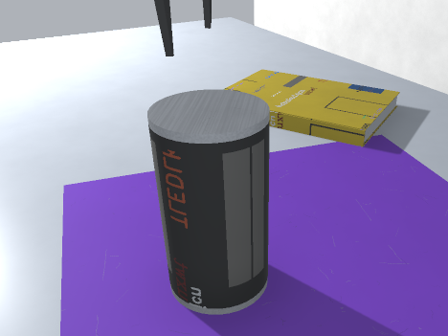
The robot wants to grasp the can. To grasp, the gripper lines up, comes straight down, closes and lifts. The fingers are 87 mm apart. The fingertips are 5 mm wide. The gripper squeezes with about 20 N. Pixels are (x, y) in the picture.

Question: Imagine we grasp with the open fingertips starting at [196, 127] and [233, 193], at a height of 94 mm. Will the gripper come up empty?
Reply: No
